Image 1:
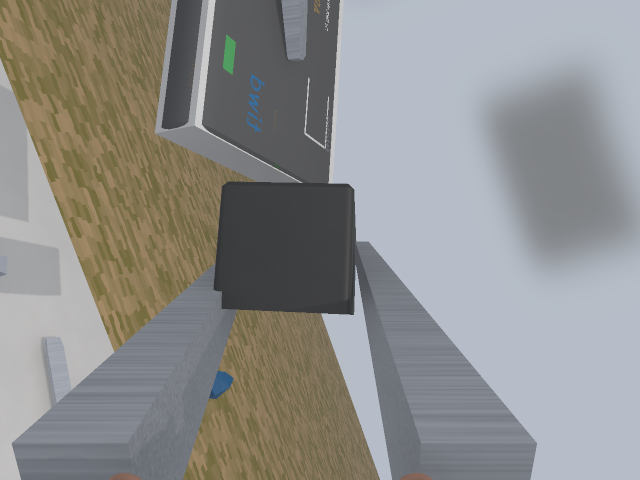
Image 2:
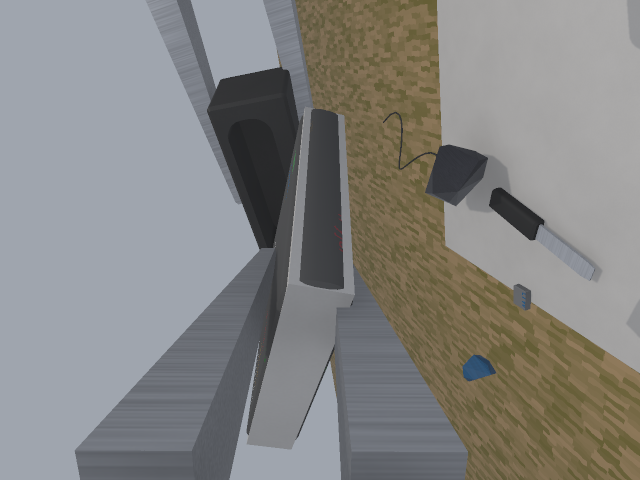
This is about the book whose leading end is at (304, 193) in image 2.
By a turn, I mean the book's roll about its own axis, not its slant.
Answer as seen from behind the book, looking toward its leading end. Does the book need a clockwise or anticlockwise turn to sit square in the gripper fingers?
Anticlockwise
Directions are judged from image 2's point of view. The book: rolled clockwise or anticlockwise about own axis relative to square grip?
Clockwise
